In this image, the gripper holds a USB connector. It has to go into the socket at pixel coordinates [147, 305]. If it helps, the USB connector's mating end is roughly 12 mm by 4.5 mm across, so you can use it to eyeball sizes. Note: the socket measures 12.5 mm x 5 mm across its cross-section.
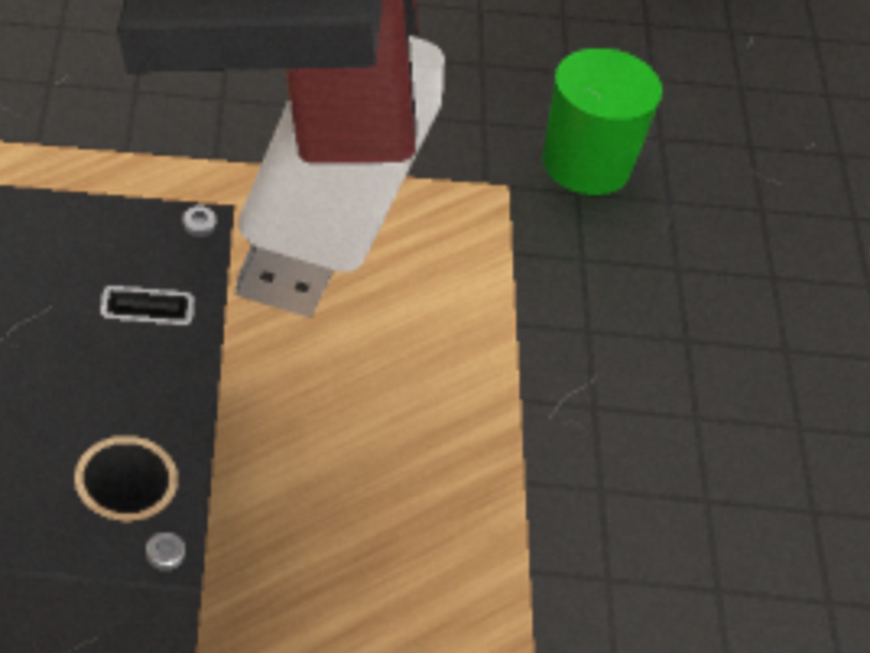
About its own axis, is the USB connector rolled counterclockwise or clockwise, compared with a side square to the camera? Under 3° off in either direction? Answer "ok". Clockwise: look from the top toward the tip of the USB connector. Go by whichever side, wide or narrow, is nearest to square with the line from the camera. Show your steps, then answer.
Across its tip, its midline runs from (235, 286) to (312, 309)
Square to the camera, that would run from (237, 280) to (310, 314)
So it's rolled about 12° counterclockwise
So: counterclockwise
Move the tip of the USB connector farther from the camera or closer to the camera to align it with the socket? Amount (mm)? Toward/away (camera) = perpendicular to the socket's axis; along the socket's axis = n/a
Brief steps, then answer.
Tip at (274, 297), socket at (147, 305)
Gap along the axis ≈ 10.5 mm
Pushed straight in, it lands at (268, 343)
Its miss has a component of 27.2 px closer to the camera
Scale that way ≈ 4.95 px/mm
Offset = 27.2 / 4.95 = 5.5 mm
So: 5.5 mm farther
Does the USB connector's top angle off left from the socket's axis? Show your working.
Tip at (274, 297)
20 mm back along its center line: (317, 202)
If it were straight, that would be at (285, 204)
The difference has a component of 32.6 px right
At about 7.09 px/mm, that's 32.6 / 7.09 = 4.6 mm
Its top leans asin(4.6 / 20) = 13° that way, so its tip points left
So: no
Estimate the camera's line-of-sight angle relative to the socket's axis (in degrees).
41
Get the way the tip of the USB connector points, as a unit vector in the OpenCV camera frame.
[-0.25, 0.71, 0.66]
